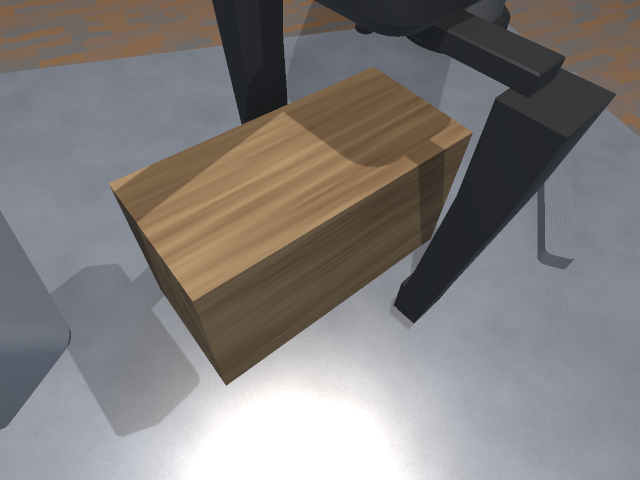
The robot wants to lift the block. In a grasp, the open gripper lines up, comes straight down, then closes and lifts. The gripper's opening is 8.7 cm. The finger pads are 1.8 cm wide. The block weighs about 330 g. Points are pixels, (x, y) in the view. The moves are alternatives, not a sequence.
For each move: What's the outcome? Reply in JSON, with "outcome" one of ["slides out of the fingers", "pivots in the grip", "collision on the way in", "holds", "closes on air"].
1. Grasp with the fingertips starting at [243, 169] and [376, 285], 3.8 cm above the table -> {"outcome": "holds"}
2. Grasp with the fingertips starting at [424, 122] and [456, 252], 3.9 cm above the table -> {"outcome": "slides out of the fingers"}
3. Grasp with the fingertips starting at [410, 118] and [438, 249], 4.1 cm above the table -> {"outcome": "slides out of the fingers"}
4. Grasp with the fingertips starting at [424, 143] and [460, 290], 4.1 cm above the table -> {"outcome": "slides out of the fingers"}
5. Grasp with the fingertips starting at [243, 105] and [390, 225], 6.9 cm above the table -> {"outcome": "holds"}
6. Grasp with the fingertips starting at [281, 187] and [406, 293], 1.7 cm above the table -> {"outcome": "holds"}
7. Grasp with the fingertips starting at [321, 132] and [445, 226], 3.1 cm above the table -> {"outcome": "holds"}
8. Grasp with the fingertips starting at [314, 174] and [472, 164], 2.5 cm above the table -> {"outcome": "collision on the way in"}
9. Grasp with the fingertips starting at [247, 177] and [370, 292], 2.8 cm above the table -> {"outcome": "holds"}
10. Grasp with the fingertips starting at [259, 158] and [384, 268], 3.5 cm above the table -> {"outcome": "holds"}
